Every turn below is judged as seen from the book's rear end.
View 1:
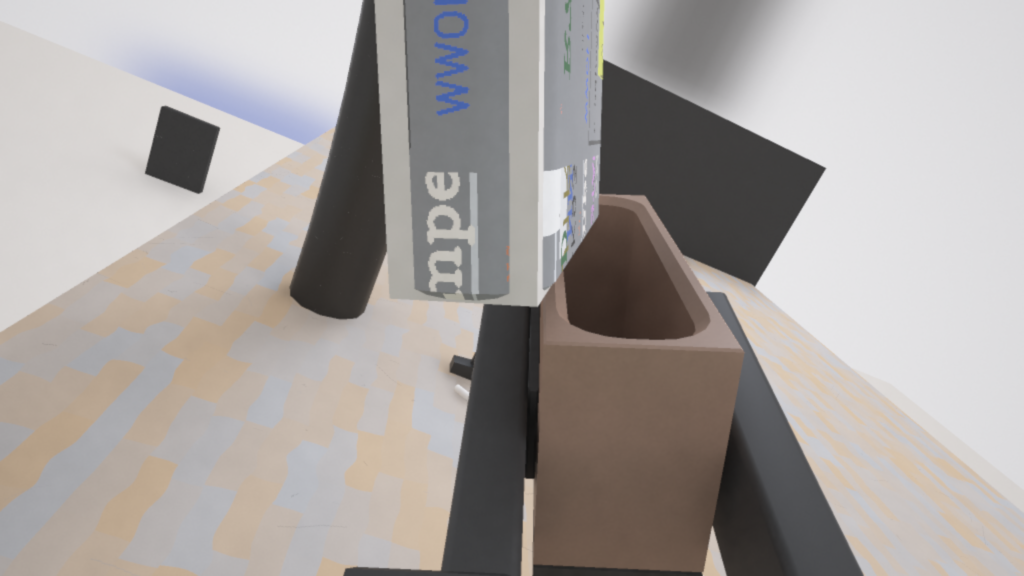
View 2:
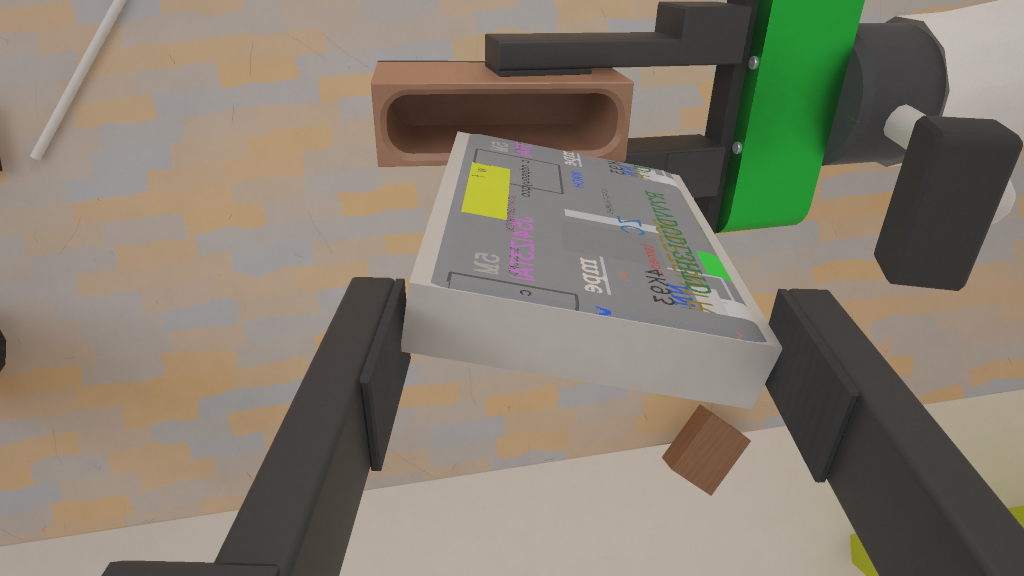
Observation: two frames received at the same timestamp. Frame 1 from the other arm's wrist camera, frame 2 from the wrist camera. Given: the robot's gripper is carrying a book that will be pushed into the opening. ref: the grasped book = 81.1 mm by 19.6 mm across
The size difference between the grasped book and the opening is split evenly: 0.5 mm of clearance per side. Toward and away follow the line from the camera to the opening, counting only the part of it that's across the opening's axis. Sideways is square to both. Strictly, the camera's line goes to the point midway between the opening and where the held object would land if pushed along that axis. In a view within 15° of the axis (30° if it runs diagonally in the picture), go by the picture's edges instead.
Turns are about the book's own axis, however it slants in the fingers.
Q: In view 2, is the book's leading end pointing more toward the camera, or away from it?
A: away
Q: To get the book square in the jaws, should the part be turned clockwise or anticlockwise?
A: anticlockwise
